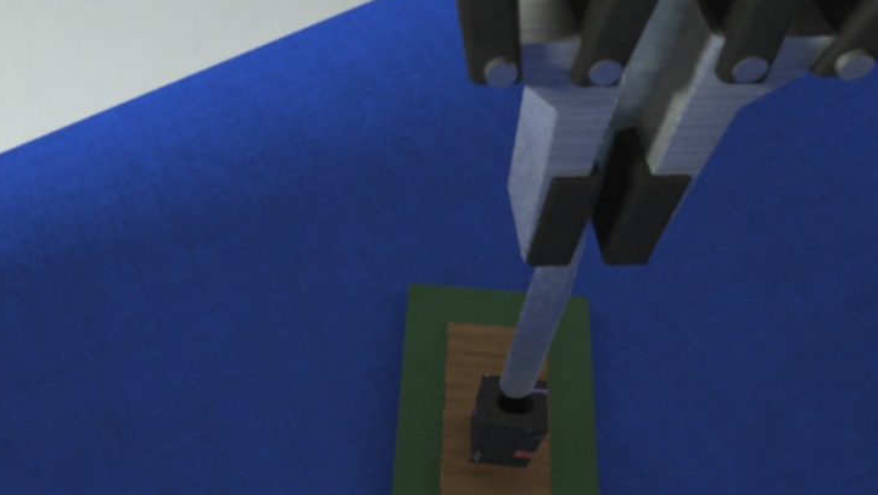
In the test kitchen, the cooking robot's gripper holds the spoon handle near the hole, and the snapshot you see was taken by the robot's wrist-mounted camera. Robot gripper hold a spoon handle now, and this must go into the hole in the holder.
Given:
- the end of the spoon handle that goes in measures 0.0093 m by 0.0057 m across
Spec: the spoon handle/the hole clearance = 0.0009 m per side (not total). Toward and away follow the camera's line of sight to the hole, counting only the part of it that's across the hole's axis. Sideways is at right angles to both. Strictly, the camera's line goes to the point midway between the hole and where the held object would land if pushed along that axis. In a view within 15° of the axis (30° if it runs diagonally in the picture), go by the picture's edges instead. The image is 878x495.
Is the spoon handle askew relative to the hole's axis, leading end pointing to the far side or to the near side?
near side
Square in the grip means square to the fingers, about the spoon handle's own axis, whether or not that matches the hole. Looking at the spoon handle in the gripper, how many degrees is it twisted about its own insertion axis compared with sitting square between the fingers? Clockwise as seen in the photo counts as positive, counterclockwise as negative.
9°
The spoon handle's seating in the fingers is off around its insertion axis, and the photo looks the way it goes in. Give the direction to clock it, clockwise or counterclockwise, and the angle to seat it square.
counterclockwise, 9°
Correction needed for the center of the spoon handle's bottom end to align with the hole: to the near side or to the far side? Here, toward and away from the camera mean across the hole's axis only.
far side
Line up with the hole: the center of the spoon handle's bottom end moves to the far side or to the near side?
far side
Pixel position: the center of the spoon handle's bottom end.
[513, 392]
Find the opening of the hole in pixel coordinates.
[515, 401]
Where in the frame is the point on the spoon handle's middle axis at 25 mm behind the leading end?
[530, 345]
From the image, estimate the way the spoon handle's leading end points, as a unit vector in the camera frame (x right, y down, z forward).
[0.01, 0.67, 0.74]
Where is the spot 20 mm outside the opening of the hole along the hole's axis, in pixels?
[524, 380]
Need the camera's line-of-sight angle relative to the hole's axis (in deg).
19
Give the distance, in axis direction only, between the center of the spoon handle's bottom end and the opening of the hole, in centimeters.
1.62
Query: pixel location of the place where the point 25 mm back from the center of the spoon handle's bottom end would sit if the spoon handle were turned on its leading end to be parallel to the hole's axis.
[526, 361]
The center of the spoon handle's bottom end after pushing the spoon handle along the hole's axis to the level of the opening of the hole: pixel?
[506, 409]
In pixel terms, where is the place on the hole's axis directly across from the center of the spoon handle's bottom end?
[522, 384]
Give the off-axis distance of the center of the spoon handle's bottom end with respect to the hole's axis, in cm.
0.35
